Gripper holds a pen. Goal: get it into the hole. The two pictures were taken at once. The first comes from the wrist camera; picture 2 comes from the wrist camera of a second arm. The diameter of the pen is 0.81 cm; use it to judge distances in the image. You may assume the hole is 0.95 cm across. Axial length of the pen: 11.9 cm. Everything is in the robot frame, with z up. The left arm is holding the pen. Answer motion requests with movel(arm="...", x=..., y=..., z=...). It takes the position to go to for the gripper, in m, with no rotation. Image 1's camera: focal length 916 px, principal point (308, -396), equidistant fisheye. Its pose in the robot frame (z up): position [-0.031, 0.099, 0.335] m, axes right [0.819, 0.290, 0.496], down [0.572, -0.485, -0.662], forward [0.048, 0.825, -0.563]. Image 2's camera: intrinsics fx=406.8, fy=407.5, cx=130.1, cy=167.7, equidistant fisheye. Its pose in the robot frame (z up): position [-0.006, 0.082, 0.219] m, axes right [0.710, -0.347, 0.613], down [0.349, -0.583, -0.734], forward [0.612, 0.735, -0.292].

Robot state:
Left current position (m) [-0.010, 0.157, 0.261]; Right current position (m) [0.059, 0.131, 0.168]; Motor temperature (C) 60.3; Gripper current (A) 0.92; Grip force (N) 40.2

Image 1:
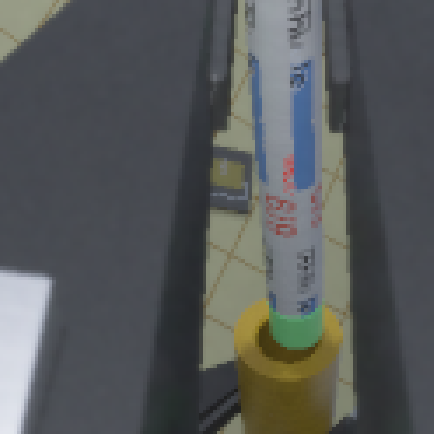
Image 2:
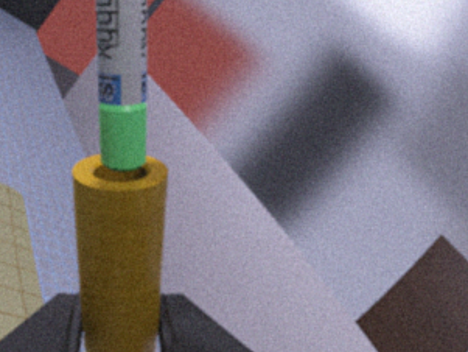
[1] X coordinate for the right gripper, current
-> 0.059
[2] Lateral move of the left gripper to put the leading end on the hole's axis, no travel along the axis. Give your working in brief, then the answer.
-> Now at [-0.010, 0.157, 0.261]
Move by [-0.001, -0.001, 0.000]
x: -0.010 - 0.001 = -0.011
y: 0.157 - 0.001 = 0.156
z: 0.261 + 0.000 = 0.261
=> movel(arm="left", x=-0.011, y=0.156, z=0.261)
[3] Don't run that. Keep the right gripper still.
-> movel(arm="right", x=0.059, y=0.131, z=0.168)
